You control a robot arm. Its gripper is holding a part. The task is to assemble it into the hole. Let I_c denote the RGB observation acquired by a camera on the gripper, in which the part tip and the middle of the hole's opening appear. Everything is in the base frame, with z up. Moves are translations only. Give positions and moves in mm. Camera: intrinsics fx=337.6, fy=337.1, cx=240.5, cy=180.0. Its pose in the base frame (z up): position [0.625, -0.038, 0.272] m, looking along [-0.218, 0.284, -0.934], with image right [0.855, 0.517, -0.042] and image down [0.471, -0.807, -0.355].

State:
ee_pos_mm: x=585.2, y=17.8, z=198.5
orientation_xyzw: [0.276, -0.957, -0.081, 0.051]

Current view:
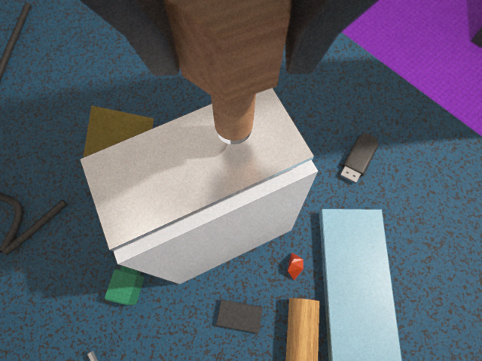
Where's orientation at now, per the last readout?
[0.276, -0.957, -0.081, 0.051]

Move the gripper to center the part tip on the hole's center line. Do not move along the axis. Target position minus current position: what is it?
x=-3.6, y=4.5, z=0.0
